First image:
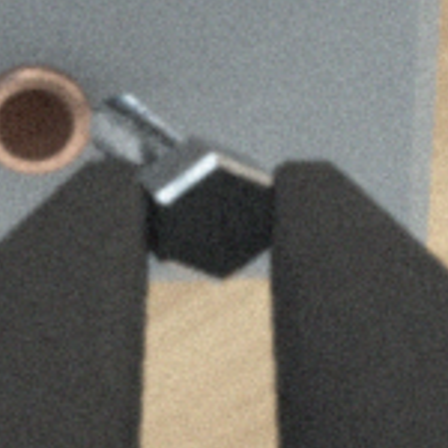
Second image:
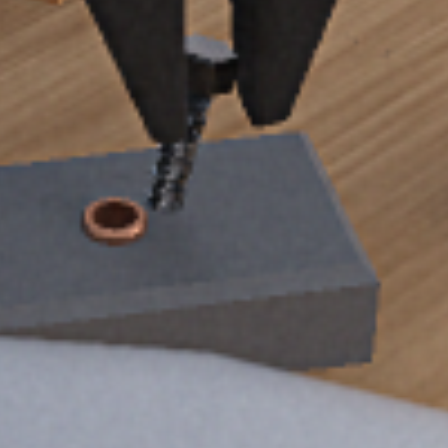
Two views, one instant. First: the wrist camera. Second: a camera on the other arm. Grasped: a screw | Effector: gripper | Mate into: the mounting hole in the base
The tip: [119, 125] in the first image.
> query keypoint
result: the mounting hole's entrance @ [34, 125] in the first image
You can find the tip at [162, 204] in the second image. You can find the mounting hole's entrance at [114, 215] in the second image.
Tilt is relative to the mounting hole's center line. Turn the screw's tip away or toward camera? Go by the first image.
toward

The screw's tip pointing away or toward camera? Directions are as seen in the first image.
away

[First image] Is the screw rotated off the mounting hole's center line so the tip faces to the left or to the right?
left

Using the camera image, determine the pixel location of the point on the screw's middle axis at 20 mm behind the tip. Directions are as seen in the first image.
[208, 212]

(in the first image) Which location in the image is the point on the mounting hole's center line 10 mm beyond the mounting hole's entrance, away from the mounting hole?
[31, 184]

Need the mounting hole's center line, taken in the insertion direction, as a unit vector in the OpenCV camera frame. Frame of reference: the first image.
[-0.07, -0.39, 0.92]

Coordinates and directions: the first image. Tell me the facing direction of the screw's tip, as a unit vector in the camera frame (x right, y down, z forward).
[-0.33, -0.26, 0.91]

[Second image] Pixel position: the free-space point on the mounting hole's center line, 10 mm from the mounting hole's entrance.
[115, 151]

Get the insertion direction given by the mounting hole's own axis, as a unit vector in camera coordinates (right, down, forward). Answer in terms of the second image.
[0.03, 0.79, 0.62]

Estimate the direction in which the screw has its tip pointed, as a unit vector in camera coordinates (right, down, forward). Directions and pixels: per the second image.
[-0.21, 0.86, 0.47]

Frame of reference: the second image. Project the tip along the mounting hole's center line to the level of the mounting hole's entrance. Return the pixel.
[162, 209]

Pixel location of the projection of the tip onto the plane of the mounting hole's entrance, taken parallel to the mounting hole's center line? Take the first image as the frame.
[119, 121]
